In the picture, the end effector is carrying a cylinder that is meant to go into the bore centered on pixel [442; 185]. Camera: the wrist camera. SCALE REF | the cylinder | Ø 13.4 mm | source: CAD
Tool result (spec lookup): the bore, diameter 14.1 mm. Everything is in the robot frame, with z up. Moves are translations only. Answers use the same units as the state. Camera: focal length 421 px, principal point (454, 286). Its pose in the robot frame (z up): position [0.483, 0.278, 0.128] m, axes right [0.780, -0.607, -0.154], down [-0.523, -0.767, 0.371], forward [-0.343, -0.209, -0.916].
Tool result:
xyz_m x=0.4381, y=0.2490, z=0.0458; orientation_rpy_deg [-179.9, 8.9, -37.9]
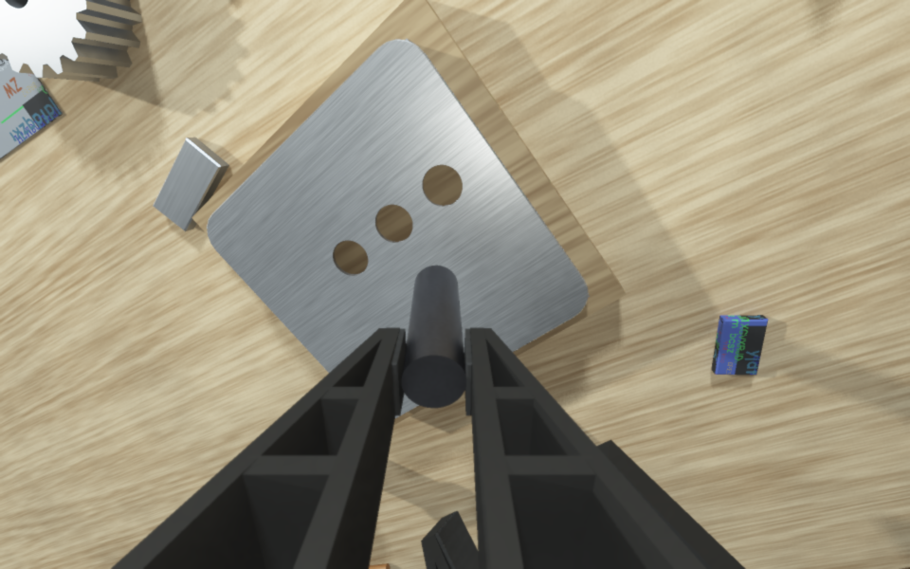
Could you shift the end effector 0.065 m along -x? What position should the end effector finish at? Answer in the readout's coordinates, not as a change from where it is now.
x=0.3731, y=0.2490, z=0.0458
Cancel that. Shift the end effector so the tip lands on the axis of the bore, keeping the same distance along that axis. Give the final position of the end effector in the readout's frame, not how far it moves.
x=0.4521, y=0.2712, z=0.0458
